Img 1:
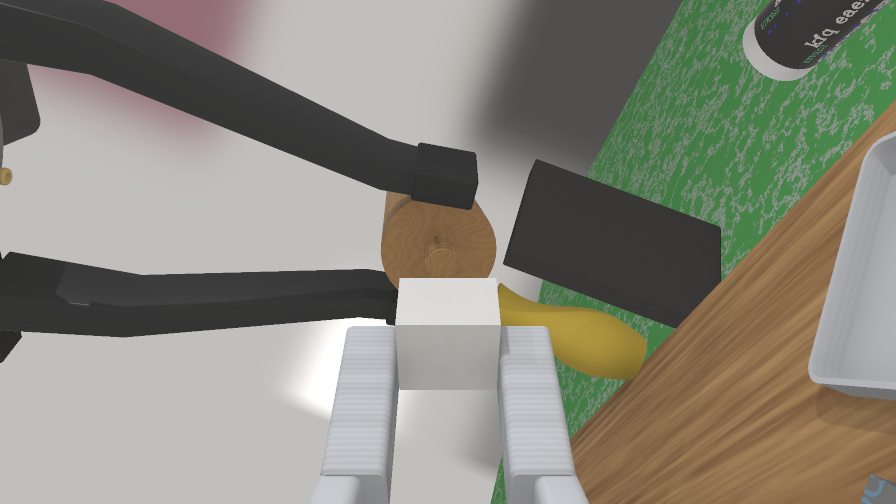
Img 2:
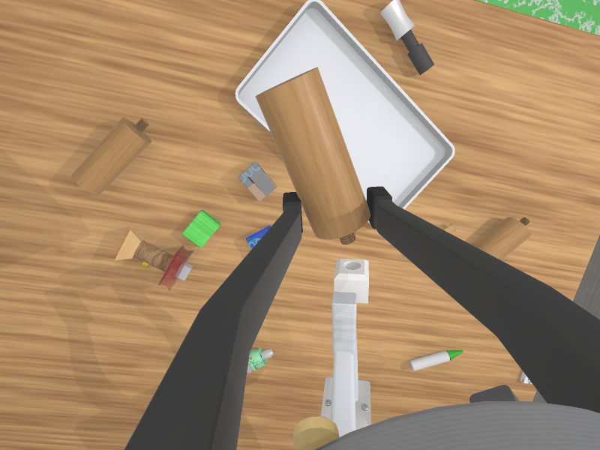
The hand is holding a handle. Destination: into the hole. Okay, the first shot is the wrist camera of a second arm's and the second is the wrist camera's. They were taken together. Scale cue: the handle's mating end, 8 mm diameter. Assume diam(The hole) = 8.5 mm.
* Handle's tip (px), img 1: [442, 265]
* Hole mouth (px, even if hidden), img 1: [452, 302]
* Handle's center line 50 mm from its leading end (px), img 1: [430, 213]
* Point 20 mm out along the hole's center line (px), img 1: [452, 247]
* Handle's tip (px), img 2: [348, 240]
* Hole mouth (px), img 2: [352, 265]
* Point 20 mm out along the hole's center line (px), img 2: [352, 230]
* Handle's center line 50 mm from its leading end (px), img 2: [311, 146]
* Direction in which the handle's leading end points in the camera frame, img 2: [0.39, 0.82, 0.43]
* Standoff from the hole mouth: 15.5 mm
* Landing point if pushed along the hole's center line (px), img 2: [348, 267]
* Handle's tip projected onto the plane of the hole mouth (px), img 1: [441, 309]
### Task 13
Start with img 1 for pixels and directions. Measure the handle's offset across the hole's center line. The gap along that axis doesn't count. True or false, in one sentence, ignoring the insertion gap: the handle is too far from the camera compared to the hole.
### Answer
True, it is too far from the camera.
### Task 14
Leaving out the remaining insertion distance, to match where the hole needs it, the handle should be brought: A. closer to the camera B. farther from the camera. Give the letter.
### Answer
A
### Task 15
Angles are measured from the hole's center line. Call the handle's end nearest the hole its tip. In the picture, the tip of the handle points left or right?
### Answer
right
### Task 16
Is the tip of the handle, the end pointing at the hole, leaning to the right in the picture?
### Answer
Yes
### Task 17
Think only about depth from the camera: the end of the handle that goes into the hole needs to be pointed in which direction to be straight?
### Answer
Away from the camera
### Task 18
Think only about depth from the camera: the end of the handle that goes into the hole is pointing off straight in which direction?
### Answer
Toward the camera
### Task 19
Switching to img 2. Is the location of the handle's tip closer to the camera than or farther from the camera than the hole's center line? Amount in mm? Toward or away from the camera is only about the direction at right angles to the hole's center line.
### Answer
Closer, 2.2 mm
